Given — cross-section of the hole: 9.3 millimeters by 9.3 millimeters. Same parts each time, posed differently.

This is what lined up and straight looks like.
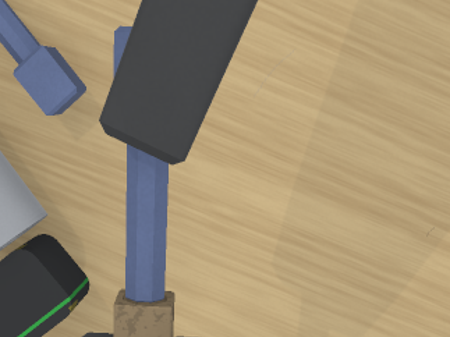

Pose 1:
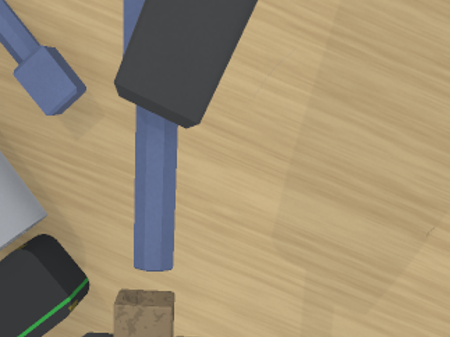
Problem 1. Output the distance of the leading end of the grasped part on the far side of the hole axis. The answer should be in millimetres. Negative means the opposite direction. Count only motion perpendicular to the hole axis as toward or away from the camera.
0.1
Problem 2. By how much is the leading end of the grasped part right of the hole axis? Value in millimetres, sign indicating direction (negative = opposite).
1.6

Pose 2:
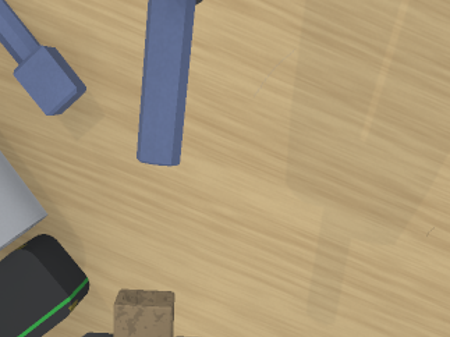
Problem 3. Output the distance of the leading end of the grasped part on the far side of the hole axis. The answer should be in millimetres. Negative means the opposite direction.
0.3
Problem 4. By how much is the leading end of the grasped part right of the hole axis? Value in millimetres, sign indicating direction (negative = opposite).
1.9
